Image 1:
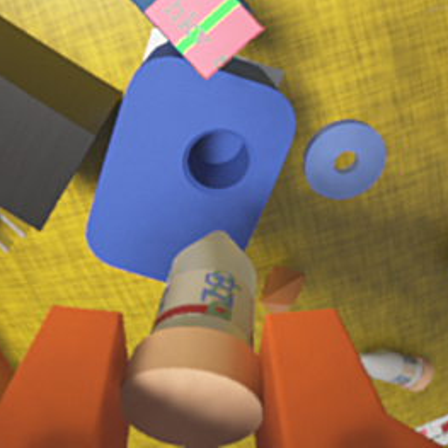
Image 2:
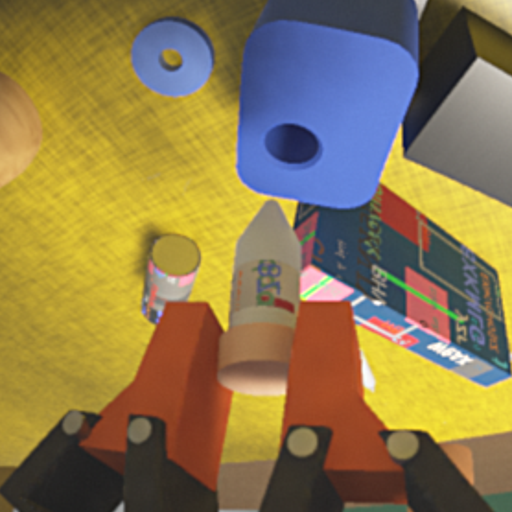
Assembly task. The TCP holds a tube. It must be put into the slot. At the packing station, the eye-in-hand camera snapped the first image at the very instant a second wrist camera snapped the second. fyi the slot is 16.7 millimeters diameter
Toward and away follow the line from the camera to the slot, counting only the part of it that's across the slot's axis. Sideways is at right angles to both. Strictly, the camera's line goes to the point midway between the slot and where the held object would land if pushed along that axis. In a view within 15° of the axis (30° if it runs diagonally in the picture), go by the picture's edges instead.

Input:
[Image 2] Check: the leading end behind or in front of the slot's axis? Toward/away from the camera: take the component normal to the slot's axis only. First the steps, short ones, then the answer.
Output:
Image 2: leading end at (271, 204), slot at (290, 147)
Image 1: leading end at (218, 238), slot at (218, 163)
Let g be the gap along the axis, d the offset away from image 2's camera, and s the offset to the right in image 2
s ≈ -1.4 mm
In image 2 it looks 14.9 mm out along the axis: 0.69 g + 0.72 d = 14.9
In image 1 it looks 16.2 mm out along the axis: 0.38 g - 0.81 d - 0.45 s = 16.2
Solving: g = 28.0 mm, d = -6.1 mm
Final answer: In front

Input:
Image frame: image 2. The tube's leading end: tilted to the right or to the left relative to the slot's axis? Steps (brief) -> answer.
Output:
Leading end at (271, 204)
30 mm back along its center line: (265, 307)
If it were straight, that would be at (250, 309)
The difference has a component of 14.6 px to the right
At about 4.54 px/mm, that's 14.6 / 4.54 = 3.2 mm
Its tail end leans asin(3.2 / 30) = 6° that way, so its leading end points to the left
Final answer: Left

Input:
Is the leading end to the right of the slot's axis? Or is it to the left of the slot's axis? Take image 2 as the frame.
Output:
Left

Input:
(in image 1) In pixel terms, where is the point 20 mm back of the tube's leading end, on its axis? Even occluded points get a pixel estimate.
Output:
(209, 295)

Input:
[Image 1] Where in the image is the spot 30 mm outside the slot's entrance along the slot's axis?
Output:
(225, 217)

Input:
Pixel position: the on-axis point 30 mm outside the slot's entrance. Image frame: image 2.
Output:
(272, 226)

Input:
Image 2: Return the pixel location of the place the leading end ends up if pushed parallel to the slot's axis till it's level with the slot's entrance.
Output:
(289, 131)

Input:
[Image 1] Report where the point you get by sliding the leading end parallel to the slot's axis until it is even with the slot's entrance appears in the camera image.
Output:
(214, 184)
